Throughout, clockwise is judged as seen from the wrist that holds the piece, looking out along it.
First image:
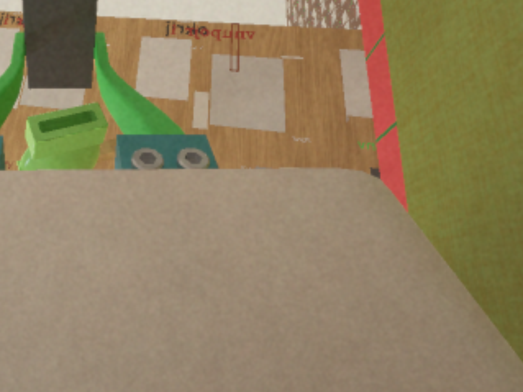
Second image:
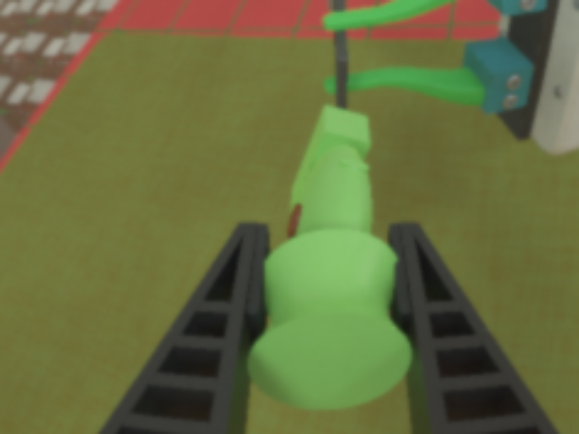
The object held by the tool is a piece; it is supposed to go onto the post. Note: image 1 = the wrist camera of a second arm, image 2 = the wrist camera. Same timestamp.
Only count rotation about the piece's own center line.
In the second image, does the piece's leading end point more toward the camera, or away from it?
away

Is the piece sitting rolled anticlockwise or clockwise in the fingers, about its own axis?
clockwise

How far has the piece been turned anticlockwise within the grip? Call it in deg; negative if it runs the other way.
-18
